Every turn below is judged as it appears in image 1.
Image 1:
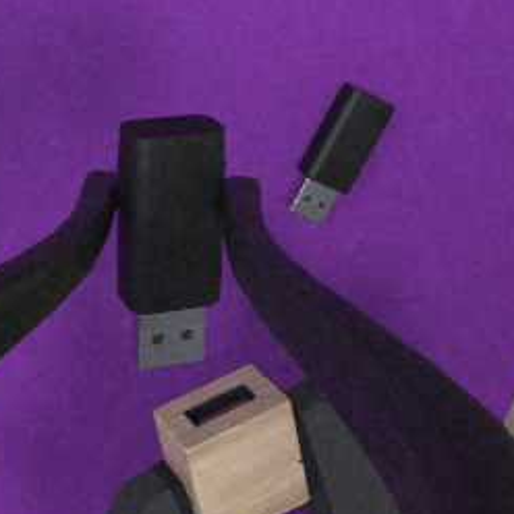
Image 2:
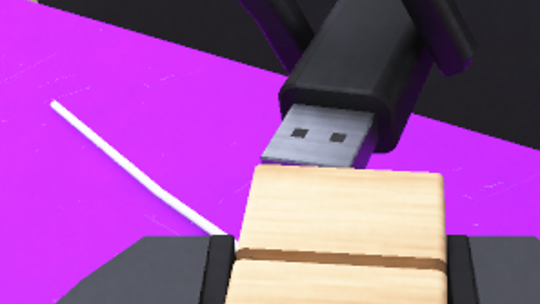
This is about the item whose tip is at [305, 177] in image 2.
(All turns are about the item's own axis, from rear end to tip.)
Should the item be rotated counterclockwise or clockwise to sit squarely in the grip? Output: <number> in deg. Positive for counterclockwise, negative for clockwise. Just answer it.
-24
